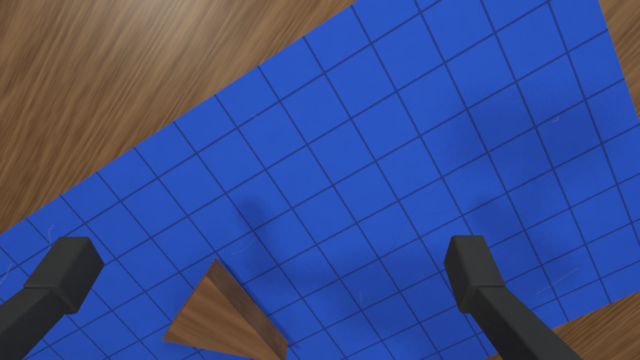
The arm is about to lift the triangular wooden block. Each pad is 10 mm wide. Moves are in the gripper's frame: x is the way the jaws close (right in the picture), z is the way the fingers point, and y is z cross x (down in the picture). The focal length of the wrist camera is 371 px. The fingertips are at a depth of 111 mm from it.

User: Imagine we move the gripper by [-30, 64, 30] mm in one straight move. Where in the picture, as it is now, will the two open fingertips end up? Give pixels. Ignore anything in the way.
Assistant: [116, 292] and [337, 291]

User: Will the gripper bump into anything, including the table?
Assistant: No

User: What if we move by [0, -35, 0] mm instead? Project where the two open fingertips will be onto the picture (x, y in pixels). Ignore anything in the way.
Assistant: [42, 153] and [476, 151]

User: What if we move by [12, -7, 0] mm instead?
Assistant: [129, 233] and [492, 231]

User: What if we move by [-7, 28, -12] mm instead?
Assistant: [93, 338] and [417, 338]

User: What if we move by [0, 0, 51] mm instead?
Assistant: [157, 154] and [413, 153]
